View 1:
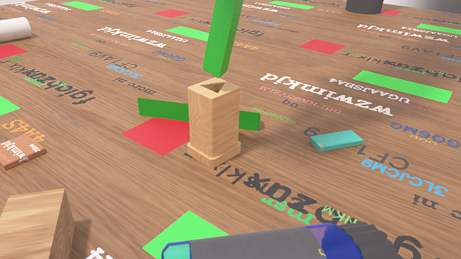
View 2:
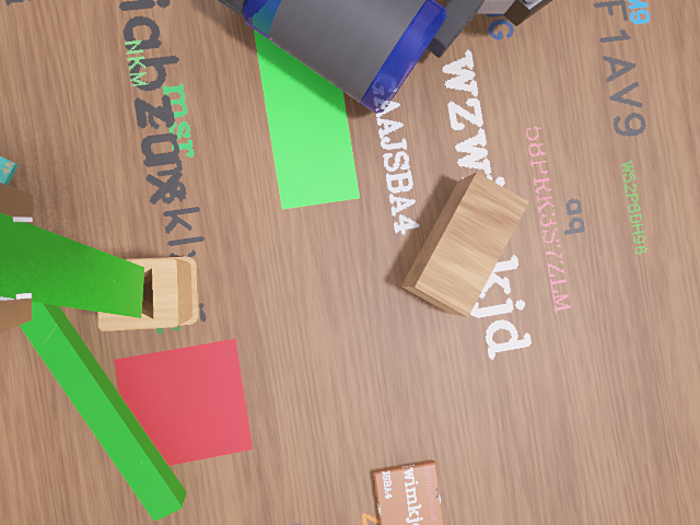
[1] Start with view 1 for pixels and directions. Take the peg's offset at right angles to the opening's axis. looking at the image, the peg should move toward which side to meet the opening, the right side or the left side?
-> the left side
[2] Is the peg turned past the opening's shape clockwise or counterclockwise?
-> clockwise
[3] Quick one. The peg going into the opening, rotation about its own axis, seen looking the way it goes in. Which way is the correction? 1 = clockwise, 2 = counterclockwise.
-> 2
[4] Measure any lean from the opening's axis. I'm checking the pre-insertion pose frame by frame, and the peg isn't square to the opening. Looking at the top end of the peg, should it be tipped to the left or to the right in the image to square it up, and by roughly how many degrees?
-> To the left, about 12°
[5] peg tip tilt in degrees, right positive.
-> -12
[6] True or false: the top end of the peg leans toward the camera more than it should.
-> False
